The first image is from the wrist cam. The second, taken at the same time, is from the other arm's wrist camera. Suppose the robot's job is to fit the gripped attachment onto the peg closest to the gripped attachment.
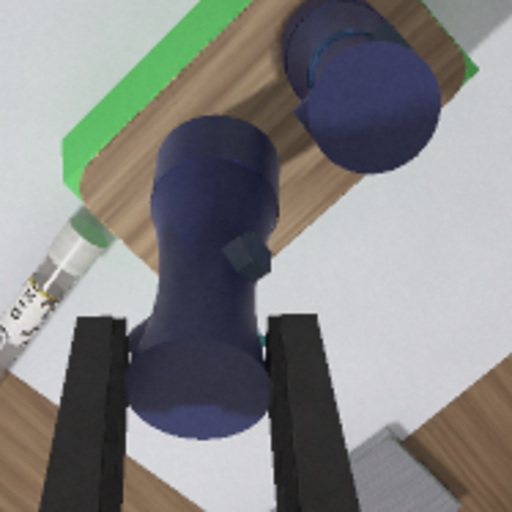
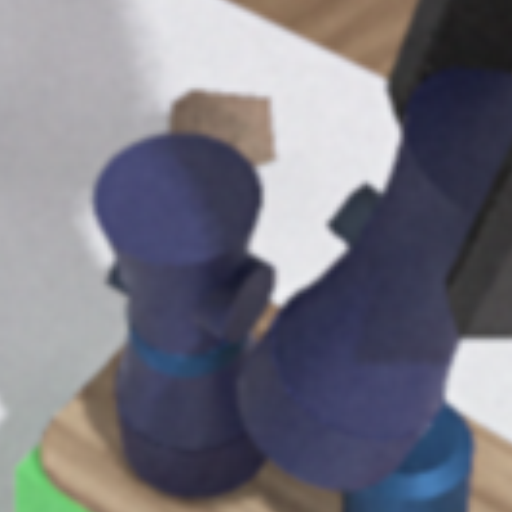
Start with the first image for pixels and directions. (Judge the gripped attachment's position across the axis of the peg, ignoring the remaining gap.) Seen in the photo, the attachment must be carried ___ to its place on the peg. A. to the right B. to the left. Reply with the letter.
B
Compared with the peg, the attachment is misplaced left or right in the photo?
Right
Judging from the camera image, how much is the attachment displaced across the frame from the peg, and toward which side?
1 mm toward the right
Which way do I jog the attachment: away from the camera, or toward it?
away
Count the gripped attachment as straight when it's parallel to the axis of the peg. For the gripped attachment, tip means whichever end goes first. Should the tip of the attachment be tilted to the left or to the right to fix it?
The tip should be tilted to the left.
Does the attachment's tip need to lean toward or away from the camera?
It needs to lean away from the camera.
